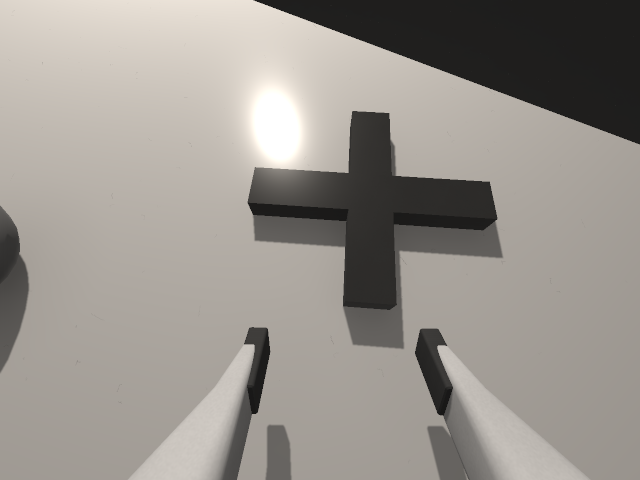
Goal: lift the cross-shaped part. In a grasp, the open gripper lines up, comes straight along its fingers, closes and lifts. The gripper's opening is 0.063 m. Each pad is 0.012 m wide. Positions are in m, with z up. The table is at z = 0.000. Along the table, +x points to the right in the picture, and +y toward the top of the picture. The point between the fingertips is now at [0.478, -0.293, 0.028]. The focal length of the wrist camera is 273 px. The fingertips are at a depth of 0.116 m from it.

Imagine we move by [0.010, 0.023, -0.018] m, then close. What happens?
It's held firmly, and lifts cleanly.
